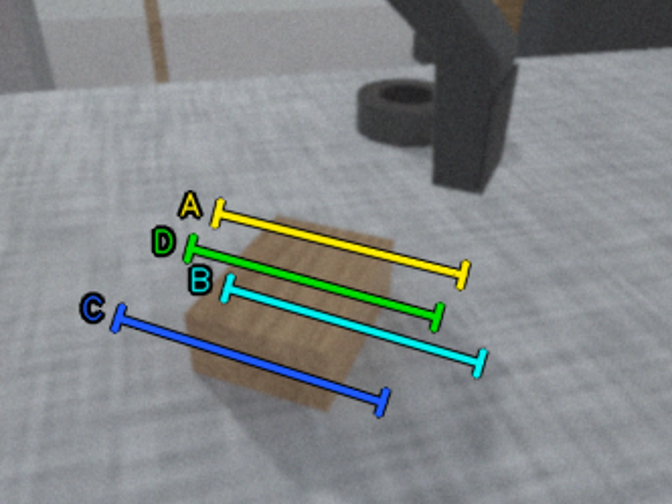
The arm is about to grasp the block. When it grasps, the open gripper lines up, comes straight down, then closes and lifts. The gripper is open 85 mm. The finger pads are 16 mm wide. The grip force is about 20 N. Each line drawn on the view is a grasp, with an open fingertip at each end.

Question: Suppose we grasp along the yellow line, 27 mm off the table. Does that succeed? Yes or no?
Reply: No
